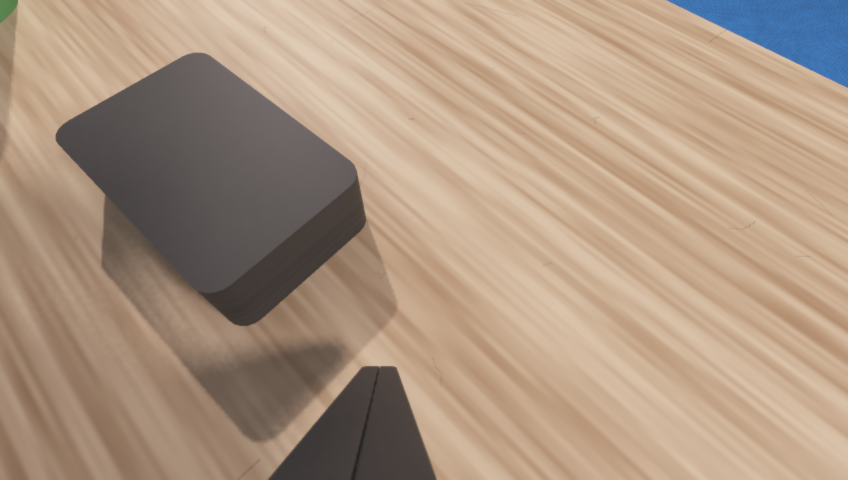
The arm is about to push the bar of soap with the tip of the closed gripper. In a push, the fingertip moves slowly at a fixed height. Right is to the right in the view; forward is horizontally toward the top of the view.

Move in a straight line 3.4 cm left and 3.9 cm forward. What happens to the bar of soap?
It slides along with almost no turn.
